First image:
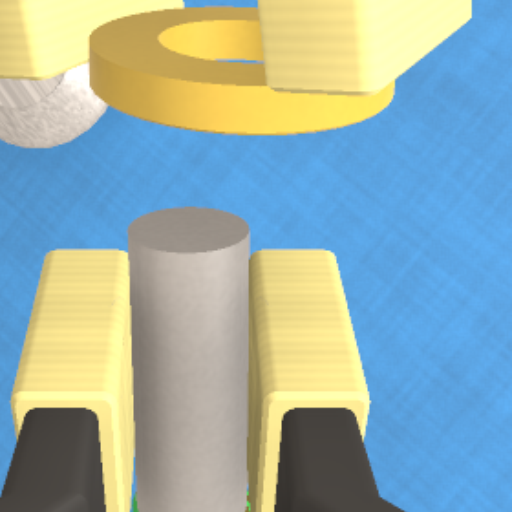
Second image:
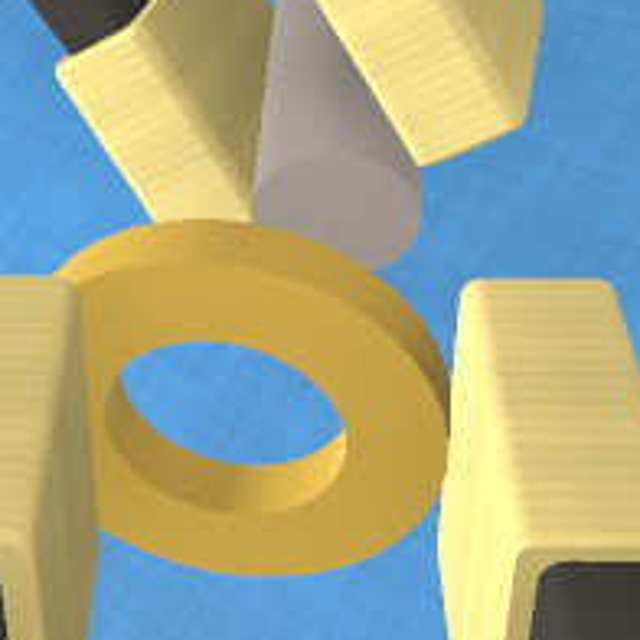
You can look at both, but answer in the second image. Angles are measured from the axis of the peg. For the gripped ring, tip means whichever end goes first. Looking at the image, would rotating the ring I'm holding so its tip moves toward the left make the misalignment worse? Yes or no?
No
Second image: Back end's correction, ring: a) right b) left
a
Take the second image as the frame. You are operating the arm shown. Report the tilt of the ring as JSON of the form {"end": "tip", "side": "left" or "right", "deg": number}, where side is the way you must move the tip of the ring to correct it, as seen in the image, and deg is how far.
{"end": "tip", "side": "left", "deg": 5}
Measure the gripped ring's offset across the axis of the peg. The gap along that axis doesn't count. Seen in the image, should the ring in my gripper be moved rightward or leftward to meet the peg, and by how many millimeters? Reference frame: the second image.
Rightward, 6 mm
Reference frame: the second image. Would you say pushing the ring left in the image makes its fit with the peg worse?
Yes
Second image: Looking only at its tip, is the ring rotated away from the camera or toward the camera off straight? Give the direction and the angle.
Away from the camera, 4°
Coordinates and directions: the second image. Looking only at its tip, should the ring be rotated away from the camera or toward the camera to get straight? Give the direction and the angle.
Toward the camera, 4°
